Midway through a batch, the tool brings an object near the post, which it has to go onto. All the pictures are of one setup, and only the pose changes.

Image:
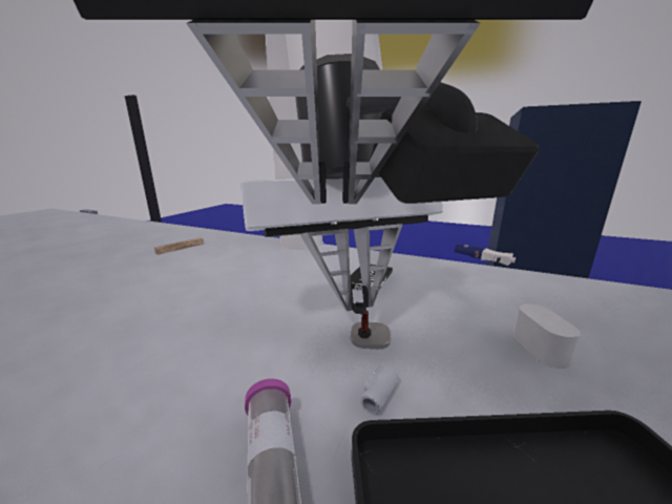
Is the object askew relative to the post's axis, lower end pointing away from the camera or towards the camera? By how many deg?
away, 3°
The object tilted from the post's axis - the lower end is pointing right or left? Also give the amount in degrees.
left, 1°
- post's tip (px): (365, 311)
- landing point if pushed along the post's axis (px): (359, 312)

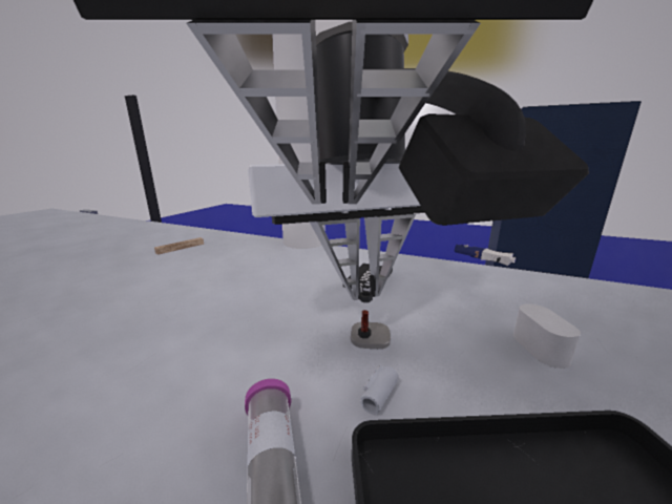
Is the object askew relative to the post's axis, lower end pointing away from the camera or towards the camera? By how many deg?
0°
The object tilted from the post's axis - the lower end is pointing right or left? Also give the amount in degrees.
0°
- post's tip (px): (365, 311)
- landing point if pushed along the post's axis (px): (365, 311)

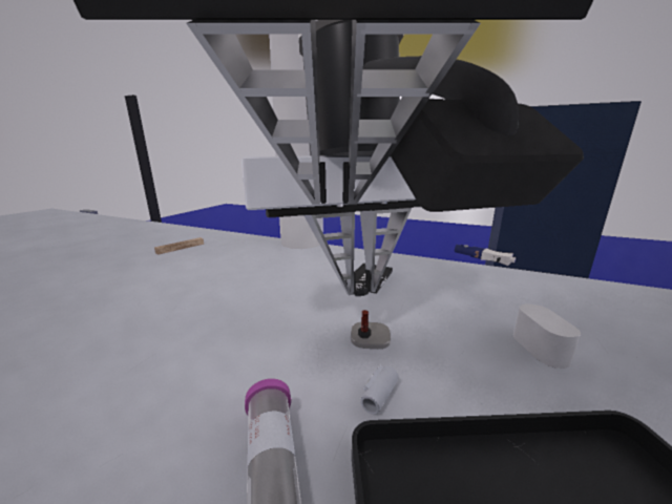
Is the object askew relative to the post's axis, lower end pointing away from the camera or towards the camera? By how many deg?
towards, 17°
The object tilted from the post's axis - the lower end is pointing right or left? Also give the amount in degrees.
right, 13°
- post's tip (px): (365, 311)
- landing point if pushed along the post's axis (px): (361, 312)

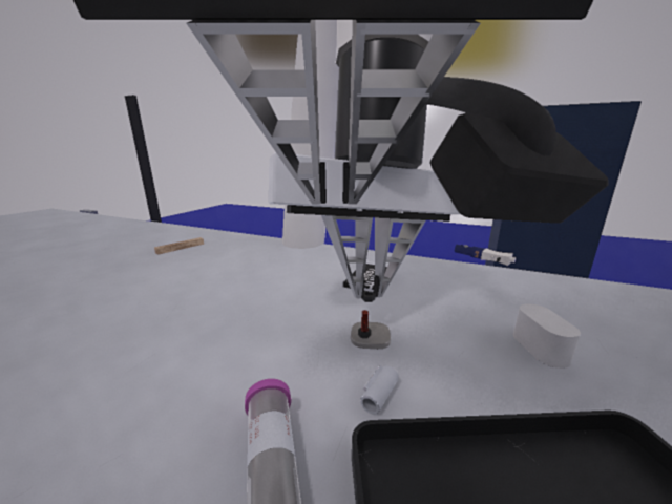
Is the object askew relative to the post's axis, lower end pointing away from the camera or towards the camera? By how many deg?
0°
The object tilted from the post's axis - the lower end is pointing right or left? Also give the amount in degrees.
0°
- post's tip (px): (365, 311)
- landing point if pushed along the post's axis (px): (367, 309)

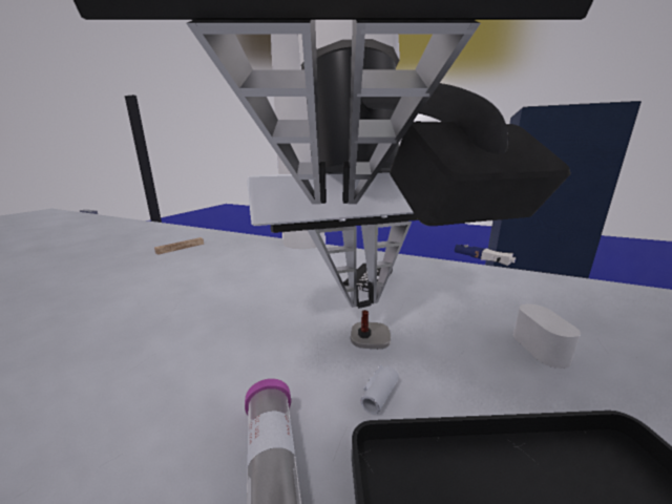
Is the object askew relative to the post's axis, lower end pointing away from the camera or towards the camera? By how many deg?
towards, 28°
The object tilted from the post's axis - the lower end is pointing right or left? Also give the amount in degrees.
right, 16°
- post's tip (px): (365, 311)
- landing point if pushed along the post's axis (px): (364, 312)
